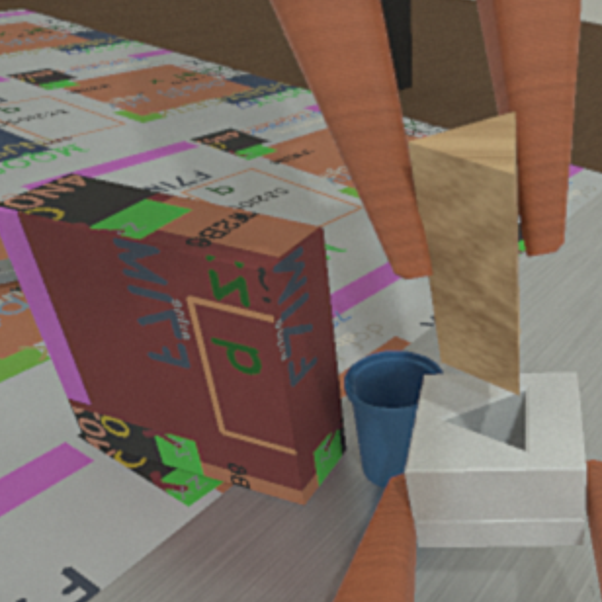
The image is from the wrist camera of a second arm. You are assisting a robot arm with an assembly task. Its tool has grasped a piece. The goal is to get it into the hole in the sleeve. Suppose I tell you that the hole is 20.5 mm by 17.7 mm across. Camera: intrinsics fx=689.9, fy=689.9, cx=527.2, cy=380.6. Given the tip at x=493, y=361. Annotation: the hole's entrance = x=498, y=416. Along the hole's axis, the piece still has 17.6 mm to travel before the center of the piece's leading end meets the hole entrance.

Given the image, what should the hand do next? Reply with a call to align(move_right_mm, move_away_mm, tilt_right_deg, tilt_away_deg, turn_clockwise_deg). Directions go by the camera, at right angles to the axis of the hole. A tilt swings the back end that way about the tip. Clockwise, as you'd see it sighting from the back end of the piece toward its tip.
align(0.2, 4.3, 0, 11, 0)
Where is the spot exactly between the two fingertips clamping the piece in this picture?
x=481, y=265
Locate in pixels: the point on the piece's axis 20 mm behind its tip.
x=488, y=282
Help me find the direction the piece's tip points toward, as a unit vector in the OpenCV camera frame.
[0.01, 0.67, 0.74]
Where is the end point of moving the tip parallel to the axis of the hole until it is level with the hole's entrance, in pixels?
x=498, y=430
